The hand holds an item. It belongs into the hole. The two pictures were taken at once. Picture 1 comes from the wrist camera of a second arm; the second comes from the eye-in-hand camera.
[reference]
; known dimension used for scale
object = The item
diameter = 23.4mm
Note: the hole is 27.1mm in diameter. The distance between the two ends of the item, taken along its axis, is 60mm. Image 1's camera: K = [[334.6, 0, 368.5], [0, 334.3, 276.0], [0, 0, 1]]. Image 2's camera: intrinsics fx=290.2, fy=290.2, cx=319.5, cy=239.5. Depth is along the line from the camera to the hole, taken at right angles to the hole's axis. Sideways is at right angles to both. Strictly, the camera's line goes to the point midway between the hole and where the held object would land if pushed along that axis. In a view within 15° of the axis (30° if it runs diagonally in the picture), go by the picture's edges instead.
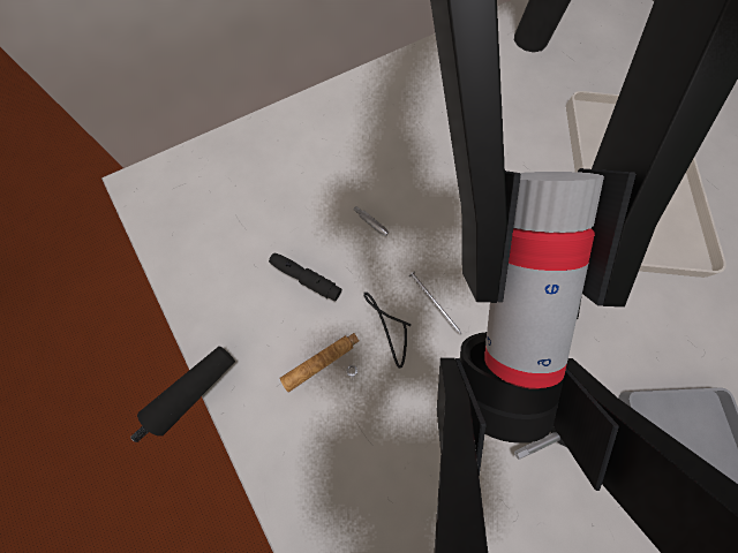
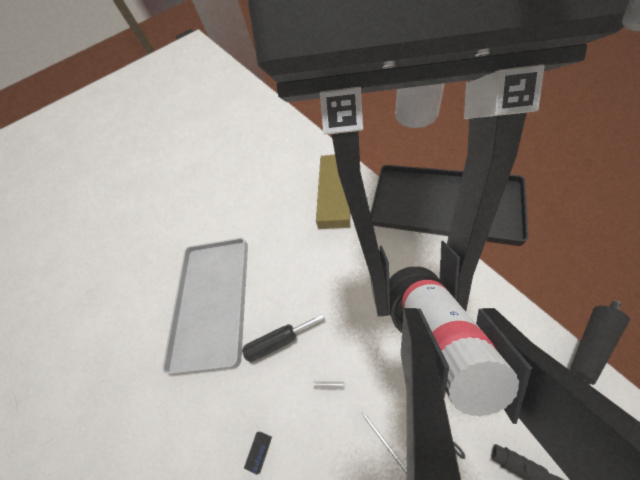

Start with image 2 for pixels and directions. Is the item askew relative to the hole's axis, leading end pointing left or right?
Left
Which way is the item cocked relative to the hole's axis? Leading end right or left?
Left
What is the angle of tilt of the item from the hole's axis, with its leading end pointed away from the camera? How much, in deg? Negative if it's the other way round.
+1
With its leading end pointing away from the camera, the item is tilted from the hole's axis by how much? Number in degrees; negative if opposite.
+1
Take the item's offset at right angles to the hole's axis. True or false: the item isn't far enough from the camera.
True
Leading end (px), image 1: (522, 368)
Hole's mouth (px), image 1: (510, 355)
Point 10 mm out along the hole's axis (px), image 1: (514, 330)
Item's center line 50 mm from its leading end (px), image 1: (545, 214)
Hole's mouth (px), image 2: (423, 312)
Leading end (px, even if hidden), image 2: (423, 298)
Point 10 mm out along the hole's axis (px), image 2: (428, 323)
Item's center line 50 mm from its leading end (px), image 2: (469, 367)
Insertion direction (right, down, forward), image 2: [0.05, -0.34, 0.94]
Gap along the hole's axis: 1 mm
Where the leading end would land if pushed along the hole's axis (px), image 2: (423, 297)
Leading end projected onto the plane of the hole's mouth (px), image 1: (521, 371)
